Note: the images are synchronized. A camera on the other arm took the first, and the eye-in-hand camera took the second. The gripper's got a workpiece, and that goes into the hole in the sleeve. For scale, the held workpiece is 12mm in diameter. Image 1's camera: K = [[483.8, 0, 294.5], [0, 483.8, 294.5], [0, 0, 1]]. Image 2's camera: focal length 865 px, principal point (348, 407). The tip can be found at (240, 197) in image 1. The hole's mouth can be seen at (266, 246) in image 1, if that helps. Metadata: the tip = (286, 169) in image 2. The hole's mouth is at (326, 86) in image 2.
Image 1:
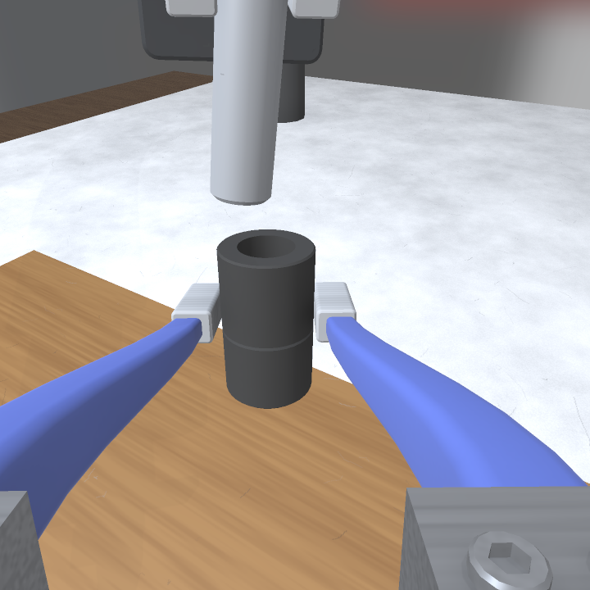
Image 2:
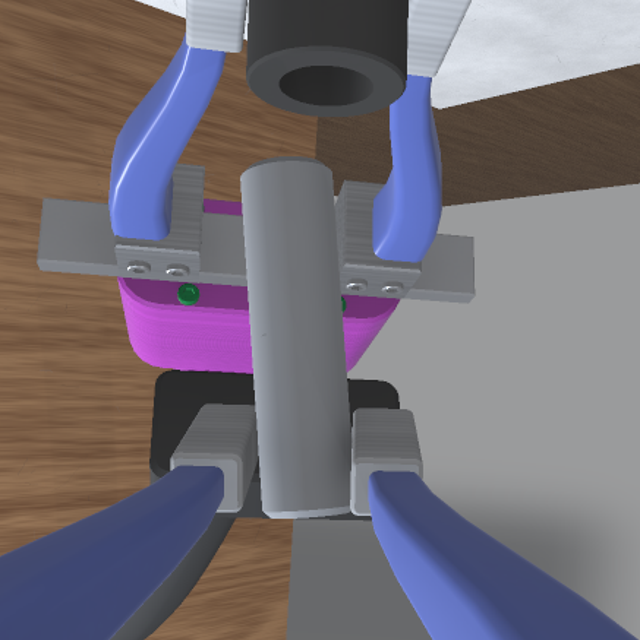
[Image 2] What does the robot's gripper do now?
Tilt the workpiece's rear end 6° to the left, pivoting on its tip. Shift the workpiece 4.9 mm to the right and 0.9 mm nearer to the camera. Then slide it straight in.
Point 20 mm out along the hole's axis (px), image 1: (264, 148)
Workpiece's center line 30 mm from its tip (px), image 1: (250, 23)
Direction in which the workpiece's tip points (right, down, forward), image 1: [-0.11, 0.88, 0.46]
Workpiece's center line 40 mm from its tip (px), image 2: (307, 476)
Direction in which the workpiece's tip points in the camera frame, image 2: [-0.07, -1.00, 0.05]
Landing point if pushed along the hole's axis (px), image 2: (288, 88)
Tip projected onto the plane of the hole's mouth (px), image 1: (243, 248)
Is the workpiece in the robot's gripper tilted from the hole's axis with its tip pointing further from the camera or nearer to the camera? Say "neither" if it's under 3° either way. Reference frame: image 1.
neither
